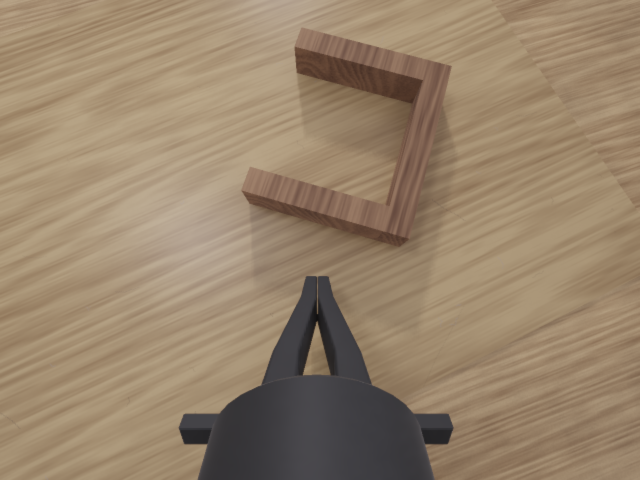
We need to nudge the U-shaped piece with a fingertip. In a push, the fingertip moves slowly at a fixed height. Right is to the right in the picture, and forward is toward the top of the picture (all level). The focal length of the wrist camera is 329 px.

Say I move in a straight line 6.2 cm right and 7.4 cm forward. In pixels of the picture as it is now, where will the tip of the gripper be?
(417, 168)

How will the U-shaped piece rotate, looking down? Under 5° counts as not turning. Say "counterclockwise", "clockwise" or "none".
counterclockwise

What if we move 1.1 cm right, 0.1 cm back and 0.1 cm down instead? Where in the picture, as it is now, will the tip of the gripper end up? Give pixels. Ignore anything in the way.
(336, 292)
